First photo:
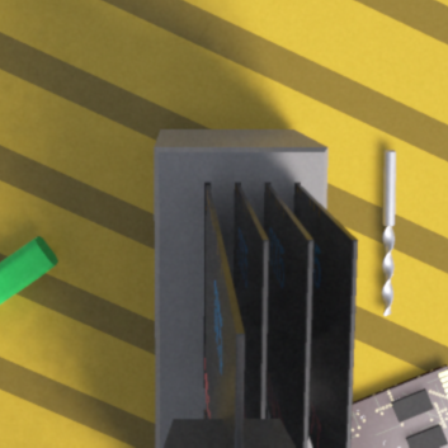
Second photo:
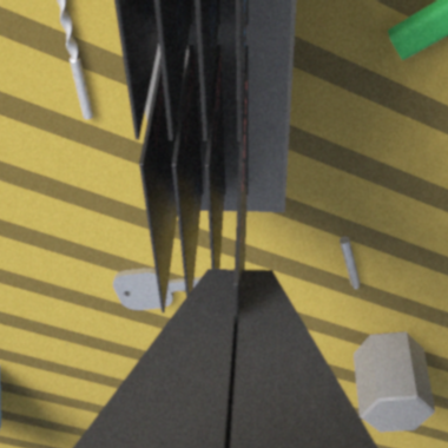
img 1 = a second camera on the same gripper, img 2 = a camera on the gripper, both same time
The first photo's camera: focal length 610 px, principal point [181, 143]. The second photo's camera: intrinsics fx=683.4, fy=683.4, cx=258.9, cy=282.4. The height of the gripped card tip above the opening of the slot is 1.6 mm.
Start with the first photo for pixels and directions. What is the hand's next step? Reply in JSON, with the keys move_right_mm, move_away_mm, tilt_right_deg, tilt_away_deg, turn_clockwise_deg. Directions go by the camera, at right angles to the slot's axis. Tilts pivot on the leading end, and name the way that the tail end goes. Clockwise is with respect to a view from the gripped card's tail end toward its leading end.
{"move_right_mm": 0.1, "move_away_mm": -0.1, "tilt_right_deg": 0, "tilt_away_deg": 0, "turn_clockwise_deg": 0}
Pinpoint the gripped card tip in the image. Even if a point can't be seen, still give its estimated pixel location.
[207, 289]
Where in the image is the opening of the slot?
[207, 287]
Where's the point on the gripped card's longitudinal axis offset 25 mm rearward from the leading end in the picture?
[212, 331]
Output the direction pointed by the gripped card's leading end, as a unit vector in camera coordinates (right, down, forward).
[0.00, -0.12, 0.99]
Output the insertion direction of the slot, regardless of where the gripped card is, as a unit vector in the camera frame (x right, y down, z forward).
[0.00, -0.12, 0.99]
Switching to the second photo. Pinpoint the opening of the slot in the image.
[245, 127]
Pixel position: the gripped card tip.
[245, 130]
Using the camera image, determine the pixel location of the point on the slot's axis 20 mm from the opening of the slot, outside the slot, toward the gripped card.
[244, 169]
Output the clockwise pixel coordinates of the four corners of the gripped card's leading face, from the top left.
[243, 53], [247, 54], [247, 194], [244, 194]
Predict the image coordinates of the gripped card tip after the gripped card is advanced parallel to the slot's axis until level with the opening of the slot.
[245, 127]
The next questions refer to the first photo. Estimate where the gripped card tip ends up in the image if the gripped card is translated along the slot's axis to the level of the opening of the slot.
[207, 287]
